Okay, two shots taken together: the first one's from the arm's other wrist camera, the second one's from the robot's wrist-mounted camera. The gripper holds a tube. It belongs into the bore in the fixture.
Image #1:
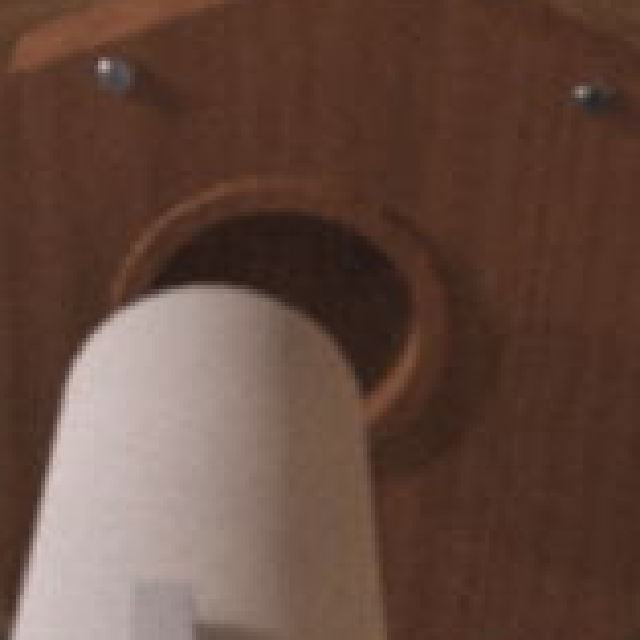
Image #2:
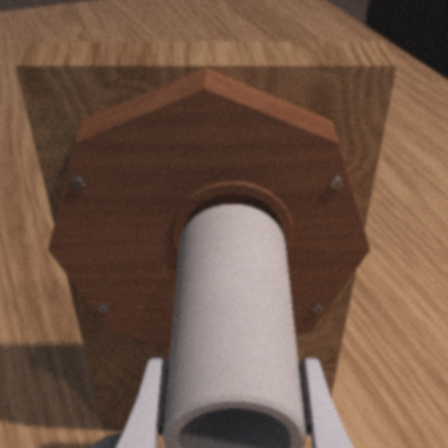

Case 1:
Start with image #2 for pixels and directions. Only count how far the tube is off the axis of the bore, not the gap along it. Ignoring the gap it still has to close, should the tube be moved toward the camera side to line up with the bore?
No
